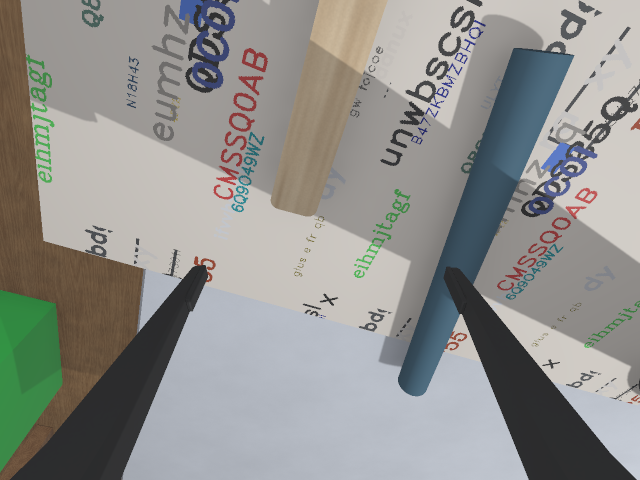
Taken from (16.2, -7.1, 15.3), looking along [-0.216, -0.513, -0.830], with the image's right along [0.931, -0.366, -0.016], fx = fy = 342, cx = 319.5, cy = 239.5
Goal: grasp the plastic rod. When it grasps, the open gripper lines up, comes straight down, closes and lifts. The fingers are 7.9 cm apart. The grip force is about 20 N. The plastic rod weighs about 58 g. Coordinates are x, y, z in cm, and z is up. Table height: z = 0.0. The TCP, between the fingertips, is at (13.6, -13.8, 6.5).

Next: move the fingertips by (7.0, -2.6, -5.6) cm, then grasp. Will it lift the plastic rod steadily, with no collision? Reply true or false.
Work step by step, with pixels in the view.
Open fingertips: (401, 194) and (573, 194)
Their height above the table: 0.8 cm
Way in: clear.
The fingers overlap it by 1.2 cm from their tips.
Width at the pads: 2.0 cm
Once gripped, the pads press on it about 5° from head-on.
Weight: about 58 g
Center of mass: (457, 268), 4.3 cm horizontally from the middle of where it's gripped
The pads can hold that.
Answer: true

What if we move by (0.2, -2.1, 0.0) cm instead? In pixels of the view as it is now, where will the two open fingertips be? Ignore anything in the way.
(242, 311) and (459, 313)

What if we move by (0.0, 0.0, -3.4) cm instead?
(230, 218) and (421, 219)

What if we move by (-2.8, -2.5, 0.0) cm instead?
(179, 336) and (382, 338)

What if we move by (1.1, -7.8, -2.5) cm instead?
(323, 345) and (480, 347)

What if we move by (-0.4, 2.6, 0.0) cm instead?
(149, 209) and (416, 210)

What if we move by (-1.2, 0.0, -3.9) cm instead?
(210, 221) and (391, 222)

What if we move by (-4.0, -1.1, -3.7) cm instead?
(167, 261) and (337, 263)

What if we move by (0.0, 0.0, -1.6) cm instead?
(219, 243) and (432, 245)
